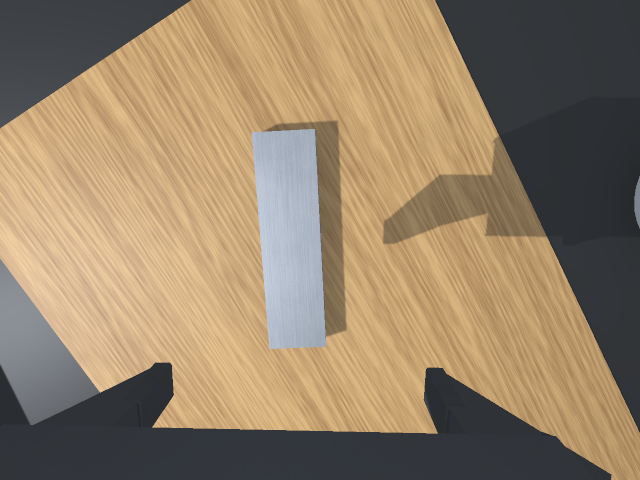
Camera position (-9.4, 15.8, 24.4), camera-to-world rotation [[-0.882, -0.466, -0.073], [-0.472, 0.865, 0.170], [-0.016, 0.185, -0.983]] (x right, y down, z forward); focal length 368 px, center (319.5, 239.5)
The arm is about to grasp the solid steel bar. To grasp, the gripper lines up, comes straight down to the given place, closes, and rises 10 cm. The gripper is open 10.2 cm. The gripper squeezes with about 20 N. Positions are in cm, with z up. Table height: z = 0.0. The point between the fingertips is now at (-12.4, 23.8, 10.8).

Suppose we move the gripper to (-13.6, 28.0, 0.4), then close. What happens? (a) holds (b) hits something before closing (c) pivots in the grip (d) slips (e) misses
e

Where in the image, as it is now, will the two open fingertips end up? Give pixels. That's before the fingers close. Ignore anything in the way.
(224, 353) and (369, 356)

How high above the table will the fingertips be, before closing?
0.4 cm

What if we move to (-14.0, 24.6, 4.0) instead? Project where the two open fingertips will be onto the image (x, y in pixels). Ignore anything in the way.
(239, 338) and (411, 341)

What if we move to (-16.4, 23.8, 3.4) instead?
(281, 341) and (449, 344)

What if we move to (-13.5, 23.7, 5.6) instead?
(232, 334) and (418, 337)

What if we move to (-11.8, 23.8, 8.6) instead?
(180, 348) and (401, 352)

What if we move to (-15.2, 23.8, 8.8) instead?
(244, 381) and (465, 386)

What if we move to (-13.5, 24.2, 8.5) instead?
(211, 369) and (427, 374)
